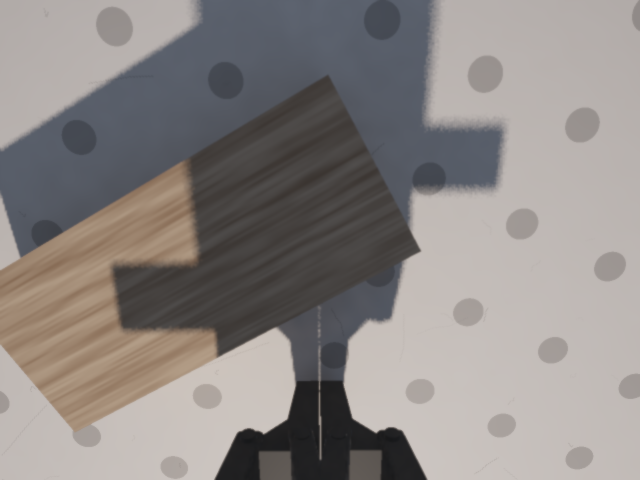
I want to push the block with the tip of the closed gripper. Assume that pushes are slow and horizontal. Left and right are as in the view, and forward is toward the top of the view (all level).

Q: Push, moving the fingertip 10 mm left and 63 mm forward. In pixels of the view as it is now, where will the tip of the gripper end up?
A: [289, 227]

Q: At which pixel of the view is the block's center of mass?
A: [200, 257]

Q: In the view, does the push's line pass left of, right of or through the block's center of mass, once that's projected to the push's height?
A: Right of it

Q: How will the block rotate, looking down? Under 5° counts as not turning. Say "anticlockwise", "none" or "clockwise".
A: anticlockwise

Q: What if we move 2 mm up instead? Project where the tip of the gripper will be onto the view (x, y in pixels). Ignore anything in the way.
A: [319, 403]

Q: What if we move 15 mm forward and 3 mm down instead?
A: [319, 359]
